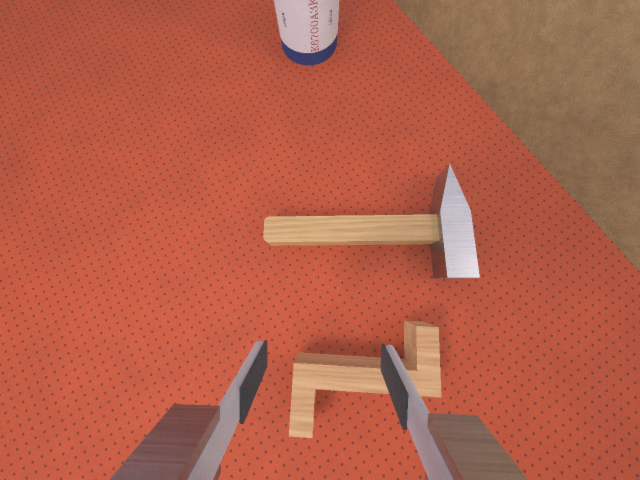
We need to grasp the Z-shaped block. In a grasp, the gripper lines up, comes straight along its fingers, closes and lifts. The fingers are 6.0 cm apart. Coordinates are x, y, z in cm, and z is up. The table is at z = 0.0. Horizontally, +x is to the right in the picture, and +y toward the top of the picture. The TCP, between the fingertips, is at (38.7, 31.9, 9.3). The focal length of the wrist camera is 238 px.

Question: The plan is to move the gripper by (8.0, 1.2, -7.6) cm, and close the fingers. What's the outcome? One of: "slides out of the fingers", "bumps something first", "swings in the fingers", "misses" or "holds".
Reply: holds

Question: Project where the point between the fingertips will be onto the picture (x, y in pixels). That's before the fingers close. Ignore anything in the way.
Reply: (419, 314)

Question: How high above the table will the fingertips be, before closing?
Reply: 1.8 cm
